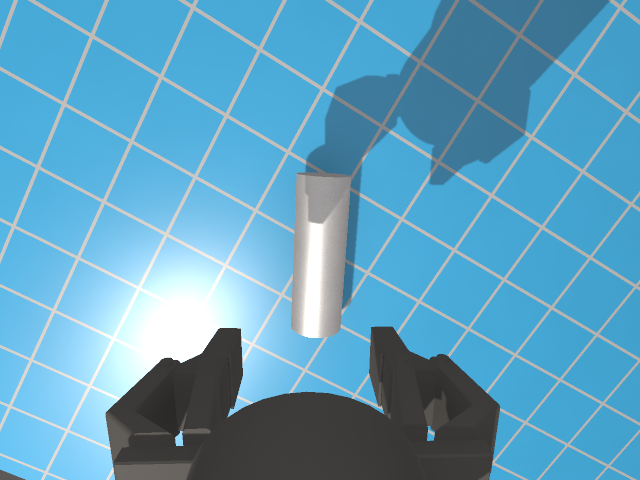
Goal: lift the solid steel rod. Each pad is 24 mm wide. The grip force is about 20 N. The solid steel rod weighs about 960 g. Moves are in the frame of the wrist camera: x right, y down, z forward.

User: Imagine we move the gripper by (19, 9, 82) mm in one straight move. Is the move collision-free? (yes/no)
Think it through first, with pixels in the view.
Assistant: Path of the gripper's tip: (306, 351) to (338, 328)
Height above the table: 126 mm to 49 mm
Nothing is in the way.
Answer: yes

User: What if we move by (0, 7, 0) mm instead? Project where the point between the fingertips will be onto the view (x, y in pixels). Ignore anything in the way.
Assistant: (306, 367)

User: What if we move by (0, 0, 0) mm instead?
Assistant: (306, 350)

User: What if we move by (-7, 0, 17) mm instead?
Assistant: (293, 340)

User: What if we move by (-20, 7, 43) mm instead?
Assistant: (273, 340)
